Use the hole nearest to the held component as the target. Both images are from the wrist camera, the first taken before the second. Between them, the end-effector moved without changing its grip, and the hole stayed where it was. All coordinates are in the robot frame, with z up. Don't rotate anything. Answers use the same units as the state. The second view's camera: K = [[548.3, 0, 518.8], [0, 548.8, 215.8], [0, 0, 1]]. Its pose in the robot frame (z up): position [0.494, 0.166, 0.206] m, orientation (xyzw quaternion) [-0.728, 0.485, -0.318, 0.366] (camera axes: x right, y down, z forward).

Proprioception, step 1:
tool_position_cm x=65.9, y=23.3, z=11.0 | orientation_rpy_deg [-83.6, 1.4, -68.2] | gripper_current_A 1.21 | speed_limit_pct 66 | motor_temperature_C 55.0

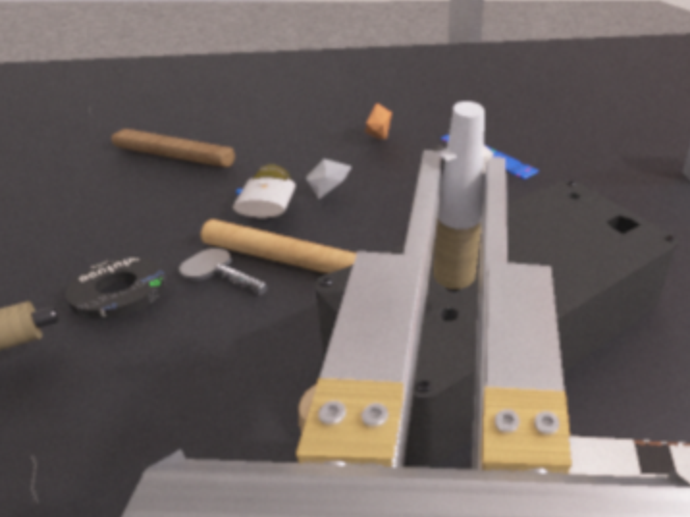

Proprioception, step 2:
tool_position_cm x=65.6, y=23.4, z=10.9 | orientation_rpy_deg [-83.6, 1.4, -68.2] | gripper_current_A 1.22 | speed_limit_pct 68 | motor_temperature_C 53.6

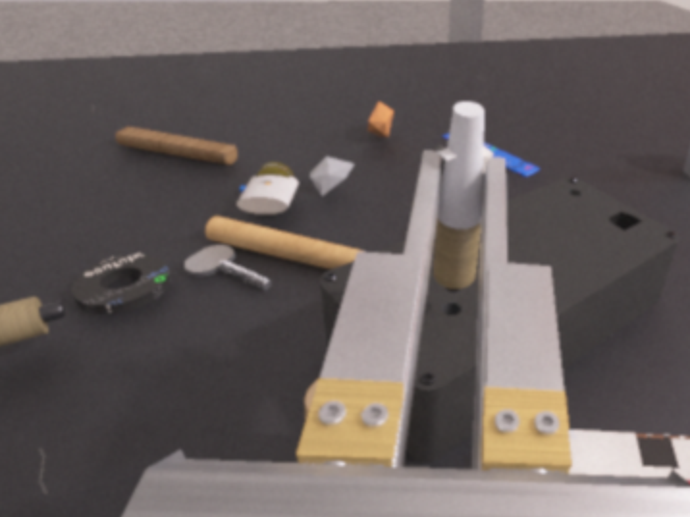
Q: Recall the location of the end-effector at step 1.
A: x=65.9, y=23.3, z=11.0
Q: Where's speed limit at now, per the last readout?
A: 68%
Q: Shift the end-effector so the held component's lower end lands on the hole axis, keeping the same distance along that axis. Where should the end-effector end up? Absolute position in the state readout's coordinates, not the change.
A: x=65.6, y=23.4, z=10.9
